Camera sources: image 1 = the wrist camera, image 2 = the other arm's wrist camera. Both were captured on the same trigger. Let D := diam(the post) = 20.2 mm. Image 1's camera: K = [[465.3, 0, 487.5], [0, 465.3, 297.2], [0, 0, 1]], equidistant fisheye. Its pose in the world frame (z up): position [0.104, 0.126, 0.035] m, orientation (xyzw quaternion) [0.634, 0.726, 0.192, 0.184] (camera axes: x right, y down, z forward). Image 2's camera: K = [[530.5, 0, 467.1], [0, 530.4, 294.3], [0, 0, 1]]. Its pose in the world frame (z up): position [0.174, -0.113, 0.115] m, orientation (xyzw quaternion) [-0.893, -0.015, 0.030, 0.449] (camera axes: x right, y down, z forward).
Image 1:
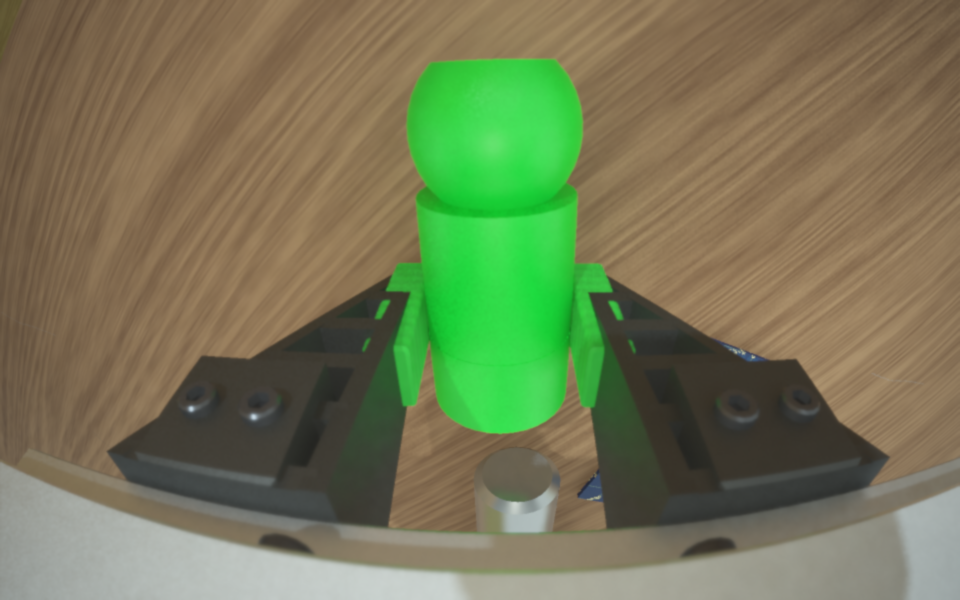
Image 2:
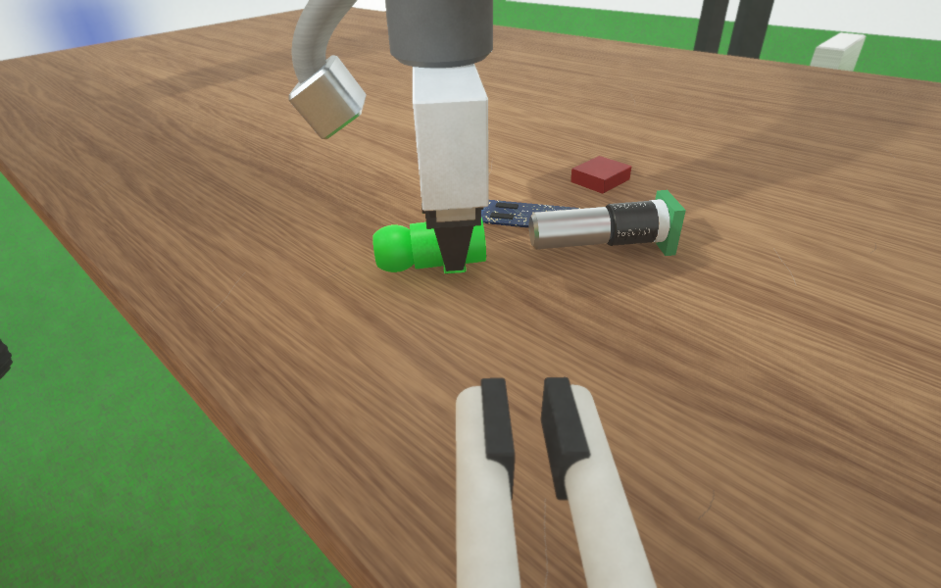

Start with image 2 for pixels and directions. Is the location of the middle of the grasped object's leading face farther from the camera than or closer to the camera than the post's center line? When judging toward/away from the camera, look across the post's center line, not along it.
closer

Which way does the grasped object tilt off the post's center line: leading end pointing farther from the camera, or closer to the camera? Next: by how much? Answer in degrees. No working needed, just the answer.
0°

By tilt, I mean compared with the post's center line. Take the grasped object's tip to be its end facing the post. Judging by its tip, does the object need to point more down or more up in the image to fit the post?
down

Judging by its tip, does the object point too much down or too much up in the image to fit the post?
up

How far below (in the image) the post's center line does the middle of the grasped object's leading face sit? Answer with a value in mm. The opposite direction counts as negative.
1.8

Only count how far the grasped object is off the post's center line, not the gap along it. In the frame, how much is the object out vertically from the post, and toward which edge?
1.8 mm, toward the bottom edge
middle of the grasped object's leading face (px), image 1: (500,387)
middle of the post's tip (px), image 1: (517,473)
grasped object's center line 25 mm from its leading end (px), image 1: (498,269)
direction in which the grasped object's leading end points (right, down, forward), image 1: [0.03, 0.87, 0.49]
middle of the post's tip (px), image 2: (531,231)
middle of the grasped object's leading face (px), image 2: (483,238)
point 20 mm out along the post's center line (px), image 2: (495,234)
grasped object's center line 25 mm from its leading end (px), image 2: (437,243)
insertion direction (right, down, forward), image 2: [1.00, -0.09, 0.05]
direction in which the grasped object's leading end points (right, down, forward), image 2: [0.99, -0.12, 0.05]
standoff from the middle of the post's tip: 27.1 mm
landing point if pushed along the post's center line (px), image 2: (533,234)
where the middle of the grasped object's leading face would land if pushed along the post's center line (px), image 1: (500,474)

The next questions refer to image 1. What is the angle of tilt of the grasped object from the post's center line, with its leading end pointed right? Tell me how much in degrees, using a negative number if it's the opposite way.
1

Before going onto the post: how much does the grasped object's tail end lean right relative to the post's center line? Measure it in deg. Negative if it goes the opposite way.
-1
